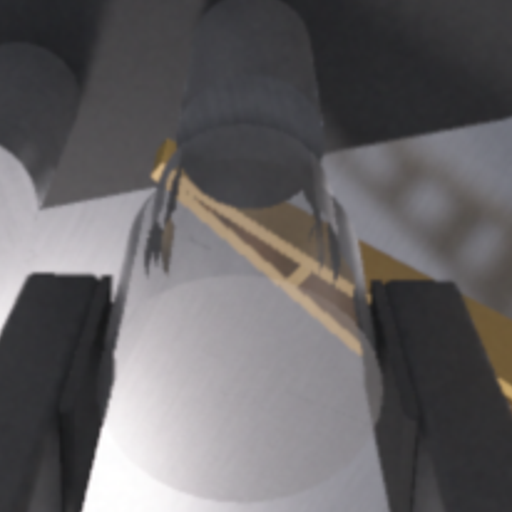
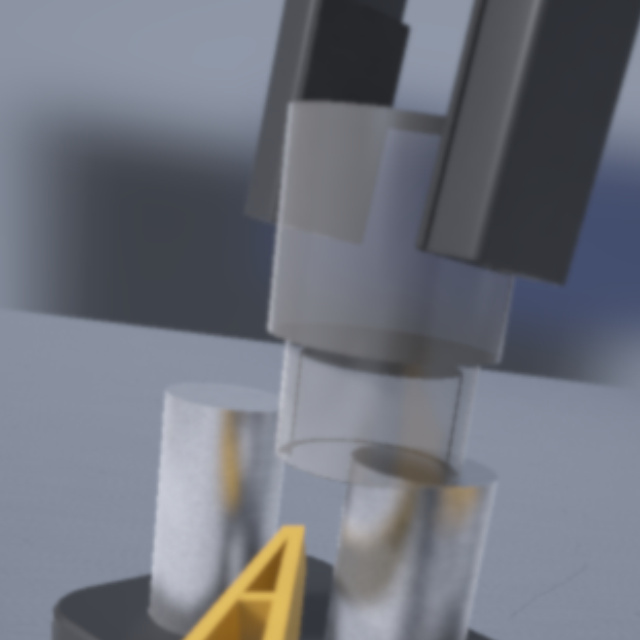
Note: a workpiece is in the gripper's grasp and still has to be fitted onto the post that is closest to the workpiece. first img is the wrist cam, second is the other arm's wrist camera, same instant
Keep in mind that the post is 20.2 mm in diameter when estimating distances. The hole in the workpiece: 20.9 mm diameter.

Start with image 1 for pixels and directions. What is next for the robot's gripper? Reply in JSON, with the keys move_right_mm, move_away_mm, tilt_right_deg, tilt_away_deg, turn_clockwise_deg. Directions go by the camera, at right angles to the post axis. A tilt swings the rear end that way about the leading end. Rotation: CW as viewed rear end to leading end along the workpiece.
{"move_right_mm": 0.8, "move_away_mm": -8.9, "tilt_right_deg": 0, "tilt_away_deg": -1, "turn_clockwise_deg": 0}
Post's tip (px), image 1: (250, 144)
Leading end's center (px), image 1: (243, 202)
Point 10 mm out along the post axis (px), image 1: (250, 176)
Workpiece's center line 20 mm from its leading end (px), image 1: (241, 282)
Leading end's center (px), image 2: (368, 462)
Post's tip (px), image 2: (424, 464)
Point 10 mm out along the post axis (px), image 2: (436, 392)
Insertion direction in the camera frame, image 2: [-0.14, 0.93, 0.35]
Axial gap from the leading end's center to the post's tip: 0.4 mm
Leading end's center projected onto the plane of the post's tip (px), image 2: (367, 464)
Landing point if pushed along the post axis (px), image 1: (243, 201)
